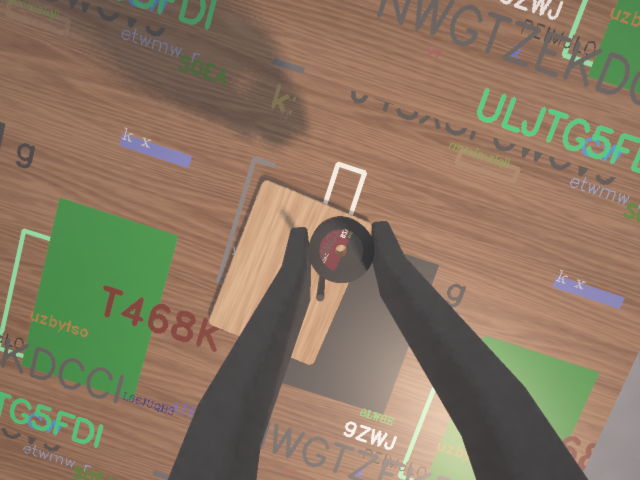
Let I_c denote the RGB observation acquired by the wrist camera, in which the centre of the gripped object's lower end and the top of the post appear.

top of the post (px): [320, 297]
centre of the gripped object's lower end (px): [340, 246]
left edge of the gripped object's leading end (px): [310, 245]
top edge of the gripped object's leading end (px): [340, 216]
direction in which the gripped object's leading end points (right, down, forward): [0.03, -0.12, 0.99]
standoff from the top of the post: 23.8 mm
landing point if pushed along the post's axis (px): [338, 240]

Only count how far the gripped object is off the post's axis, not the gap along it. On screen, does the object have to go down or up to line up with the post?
Down

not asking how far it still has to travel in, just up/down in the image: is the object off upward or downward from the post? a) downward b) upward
b
